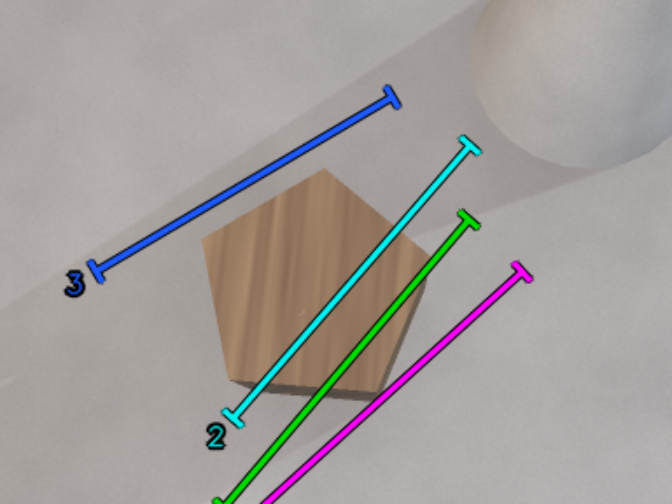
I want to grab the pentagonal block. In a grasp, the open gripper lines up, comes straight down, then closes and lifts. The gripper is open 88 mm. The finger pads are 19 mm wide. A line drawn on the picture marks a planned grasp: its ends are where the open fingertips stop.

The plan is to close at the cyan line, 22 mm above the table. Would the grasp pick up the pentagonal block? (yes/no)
yes
